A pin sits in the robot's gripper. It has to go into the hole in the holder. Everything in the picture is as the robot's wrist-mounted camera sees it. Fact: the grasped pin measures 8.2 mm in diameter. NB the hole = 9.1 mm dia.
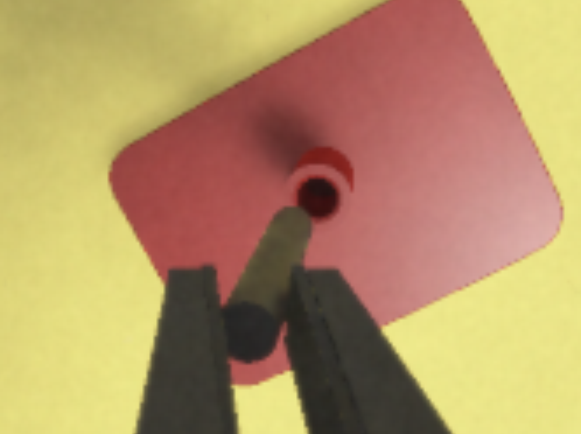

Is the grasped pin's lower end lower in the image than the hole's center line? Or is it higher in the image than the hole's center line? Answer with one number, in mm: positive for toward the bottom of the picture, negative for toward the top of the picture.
+1.2
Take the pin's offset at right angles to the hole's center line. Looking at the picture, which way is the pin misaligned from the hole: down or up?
Down
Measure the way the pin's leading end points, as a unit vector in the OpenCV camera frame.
[0.26, -0.24, 0.94]
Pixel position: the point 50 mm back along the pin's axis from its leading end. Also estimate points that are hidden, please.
[255, 311]
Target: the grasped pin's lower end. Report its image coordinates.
[291, 227]
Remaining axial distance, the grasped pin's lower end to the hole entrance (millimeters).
Unclear when looking along the axis: roughly 13 to 32 mm. A look from the side would help.
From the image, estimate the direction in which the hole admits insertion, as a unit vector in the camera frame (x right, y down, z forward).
[0.25, -0.23, 0.94]
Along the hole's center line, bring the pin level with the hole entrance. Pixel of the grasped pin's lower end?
[301, 203]
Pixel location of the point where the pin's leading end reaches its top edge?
[292, 206]
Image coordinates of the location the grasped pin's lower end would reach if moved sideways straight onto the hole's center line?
[309, 221]
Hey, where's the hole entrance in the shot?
[317, 198]
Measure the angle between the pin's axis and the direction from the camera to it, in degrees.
14°
